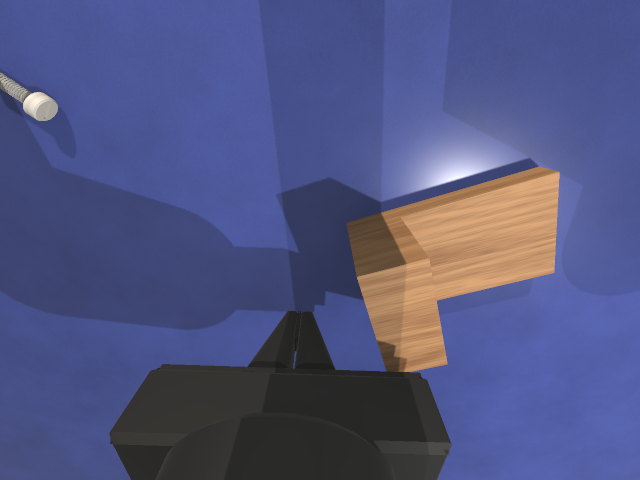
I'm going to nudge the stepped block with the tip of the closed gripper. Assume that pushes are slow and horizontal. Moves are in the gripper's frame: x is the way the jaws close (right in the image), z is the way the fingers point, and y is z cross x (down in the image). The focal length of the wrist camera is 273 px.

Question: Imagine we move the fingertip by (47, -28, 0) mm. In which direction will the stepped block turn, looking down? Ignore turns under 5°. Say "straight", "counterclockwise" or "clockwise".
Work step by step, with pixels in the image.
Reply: The push goes from (299, 317) to (388, 279).
In the image, it goes mostly right.
The center of mass is at (425, 267).
The push's line passes through the center of mass.
Pushing right, through the center of mass, slides it with almost no turn.
Answer: straight

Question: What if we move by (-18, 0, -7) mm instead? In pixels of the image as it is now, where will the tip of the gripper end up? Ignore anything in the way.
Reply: (266, 324)
